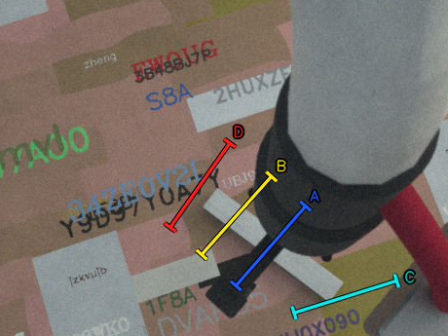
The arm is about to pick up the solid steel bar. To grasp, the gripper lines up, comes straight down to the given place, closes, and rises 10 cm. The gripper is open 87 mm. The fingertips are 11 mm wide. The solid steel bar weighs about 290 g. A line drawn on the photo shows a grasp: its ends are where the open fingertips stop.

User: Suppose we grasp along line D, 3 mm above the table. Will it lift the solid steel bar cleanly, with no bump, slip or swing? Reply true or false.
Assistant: false
